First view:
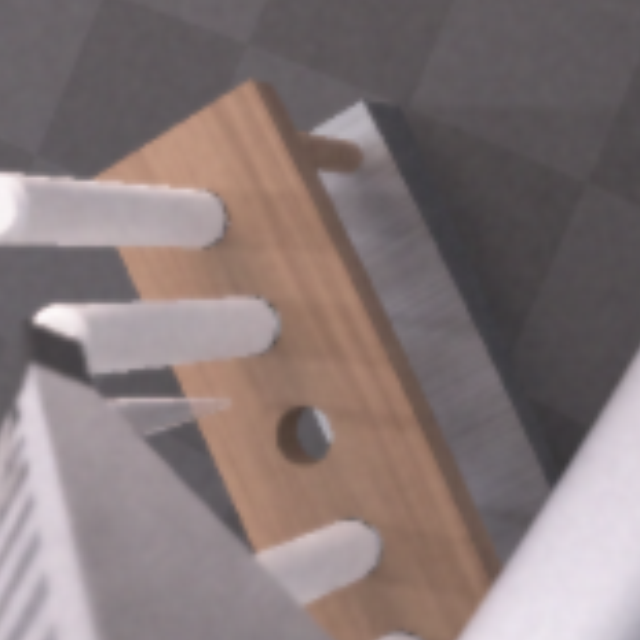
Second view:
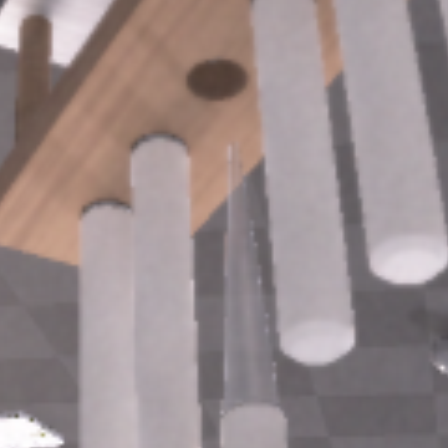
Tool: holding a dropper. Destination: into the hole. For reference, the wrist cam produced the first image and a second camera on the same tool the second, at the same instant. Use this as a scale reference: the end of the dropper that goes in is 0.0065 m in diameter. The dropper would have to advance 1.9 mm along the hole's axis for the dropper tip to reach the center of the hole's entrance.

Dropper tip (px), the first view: (226, 402)
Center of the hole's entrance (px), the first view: (303, 436)
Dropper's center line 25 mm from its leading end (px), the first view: (130, 419)
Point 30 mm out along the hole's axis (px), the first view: (195, 462)
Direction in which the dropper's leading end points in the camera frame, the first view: [0.59, -0.08, 0.81]
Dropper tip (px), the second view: (233, 145)
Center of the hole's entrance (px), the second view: (217, 79)
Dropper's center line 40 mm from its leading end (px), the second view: (252, 422)
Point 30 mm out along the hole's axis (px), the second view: (230, 281)
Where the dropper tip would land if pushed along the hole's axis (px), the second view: (233, 133)
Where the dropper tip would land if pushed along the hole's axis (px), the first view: (233, 401)
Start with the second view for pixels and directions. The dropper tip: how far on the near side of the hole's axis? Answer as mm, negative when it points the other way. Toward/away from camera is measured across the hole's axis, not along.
-10
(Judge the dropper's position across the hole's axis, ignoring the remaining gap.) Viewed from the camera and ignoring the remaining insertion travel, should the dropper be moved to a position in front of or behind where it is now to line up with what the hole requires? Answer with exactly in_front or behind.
in_front
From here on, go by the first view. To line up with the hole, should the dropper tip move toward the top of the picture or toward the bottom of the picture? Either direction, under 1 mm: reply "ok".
Down
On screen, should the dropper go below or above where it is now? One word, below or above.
below
